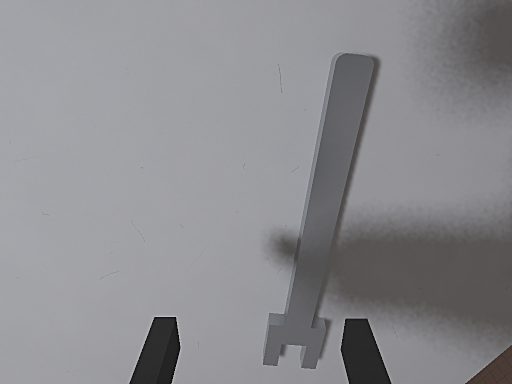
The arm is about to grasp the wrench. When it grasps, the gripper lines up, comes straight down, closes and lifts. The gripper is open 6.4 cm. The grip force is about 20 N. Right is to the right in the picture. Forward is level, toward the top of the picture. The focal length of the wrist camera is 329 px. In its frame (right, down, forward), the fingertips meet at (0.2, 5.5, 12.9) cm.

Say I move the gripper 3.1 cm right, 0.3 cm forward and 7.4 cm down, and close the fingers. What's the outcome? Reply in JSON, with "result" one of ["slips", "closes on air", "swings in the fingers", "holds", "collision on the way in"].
{"result": "holds"}

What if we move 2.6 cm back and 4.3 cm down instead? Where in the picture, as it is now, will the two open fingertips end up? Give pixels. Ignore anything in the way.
(200, 302) and (318, 303)

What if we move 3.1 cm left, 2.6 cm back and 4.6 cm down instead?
(145, 296) and (261, 296)

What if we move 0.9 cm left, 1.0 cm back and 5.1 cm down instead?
(184, 269) and (302, 270)
